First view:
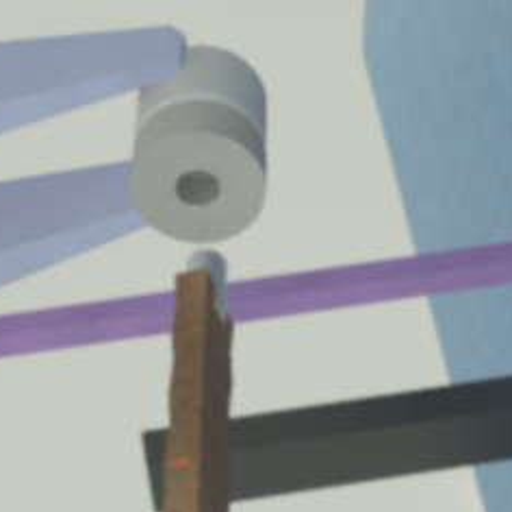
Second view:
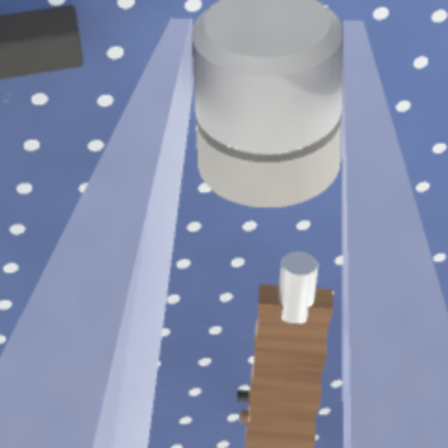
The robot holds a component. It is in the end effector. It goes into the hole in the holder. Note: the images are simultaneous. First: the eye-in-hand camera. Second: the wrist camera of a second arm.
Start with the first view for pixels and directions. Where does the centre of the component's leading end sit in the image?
[206, 263]
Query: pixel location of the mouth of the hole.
[198, 189]
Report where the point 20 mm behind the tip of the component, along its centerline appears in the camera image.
[202, 374]
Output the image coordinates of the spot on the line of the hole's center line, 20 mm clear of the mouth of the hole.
[194, 277]
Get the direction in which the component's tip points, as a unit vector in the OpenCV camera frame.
[0.00, -0.82, 0.57]
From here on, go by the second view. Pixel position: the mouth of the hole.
[269, 160]
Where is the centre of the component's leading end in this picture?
[299, 263]
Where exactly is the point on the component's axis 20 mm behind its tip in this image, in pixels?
[289, 355]
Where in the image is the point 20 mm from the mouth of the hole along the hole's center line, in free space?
[270, 263]
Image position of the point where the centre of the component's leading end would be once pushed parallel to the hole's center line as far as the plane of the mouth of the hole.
[300, 146]
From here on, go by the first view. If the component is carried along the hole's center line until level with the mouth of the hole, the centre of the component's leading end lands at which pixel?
[210, 160]
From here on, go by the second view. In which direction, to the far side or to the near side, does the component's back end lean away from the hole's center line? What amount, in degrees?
1.5 degrees to the near side
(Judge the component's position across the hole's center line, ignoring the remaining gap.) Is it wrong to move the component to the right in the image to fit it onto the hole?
Yes
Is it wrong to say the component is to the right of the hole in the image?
No
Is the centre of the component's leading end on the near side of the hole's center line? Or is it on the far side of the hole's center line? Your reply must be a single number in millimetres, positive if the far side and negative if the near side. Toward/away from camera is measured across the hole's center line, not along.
3.3
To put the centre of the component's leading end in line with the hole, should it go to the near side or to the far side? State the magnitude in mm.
3.3 mm to the near side
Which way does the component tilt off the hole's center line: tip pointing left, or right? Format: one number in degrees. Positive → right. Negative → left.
4.9
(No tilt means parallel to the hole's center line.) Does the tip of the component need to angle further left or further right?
Further left
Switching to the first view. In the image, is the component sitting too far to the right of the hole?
Yes
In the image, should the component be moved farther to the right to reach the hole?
No
